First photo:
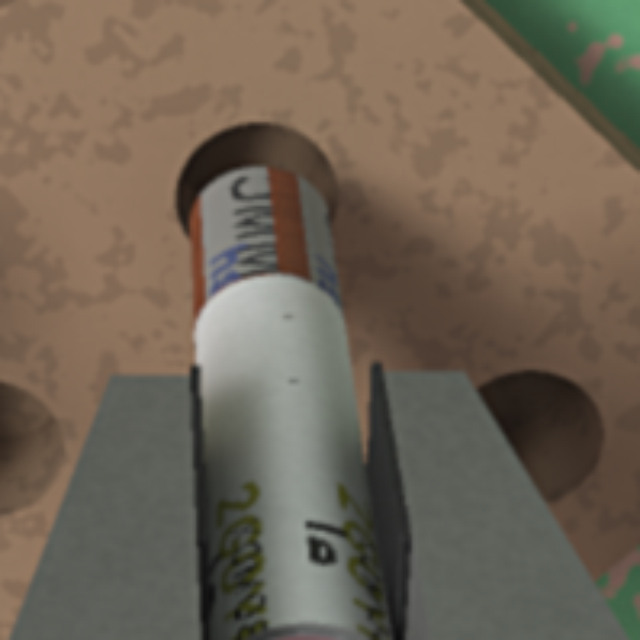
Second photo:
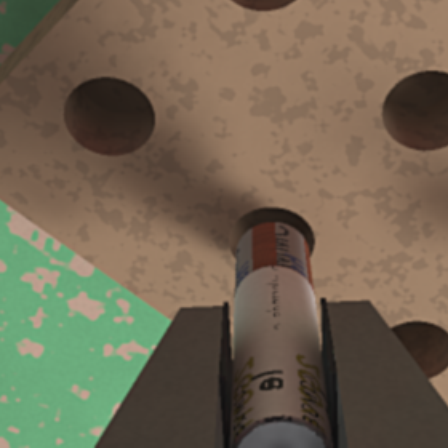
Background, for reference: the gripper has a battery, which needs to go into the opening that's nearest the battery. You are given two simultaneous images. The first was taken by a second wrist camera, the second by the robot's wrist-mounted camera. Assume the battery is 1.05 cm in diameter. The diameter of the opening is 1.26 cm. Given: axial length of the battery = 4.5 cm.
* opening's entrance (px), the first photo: (256, 197)
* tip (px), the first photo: (259, 221)
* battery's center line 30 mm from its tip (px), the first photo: (287, 511)
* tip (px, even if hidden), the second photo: (272, 254)
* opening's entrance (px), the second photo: (271, 242)
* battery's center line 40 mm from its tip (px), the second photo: (280, 436)
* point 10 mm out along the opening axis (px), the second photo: (271, 287)
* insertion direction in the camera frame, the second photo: [0.03, -0.46, 0.89]
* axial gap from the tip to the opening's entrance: 3 mm
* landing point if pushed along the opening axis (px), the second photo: (272, 239)
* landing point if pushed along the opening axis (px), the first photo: (255, 202)
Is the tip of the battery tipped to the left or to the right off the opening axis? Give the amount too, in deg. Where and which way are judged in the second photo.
left, 1°
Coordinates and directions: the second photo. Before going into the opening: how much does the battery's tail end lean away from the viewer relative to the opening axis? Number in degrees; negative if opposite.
-11
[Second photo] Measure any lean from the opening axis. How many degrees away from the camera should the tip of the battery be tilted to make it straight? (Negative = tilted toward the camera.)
-11°
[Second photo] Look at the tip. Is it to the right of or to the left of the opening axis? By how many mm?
0 mm
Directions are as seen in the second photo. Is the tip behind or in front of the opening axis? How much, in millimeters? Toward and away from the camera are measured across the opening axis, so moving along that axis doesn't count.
0 mm
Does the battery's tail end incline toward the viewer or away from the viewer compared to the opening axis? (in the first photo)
away
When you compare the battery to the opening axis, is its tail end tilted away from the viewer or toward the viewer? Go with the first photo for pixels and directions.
away
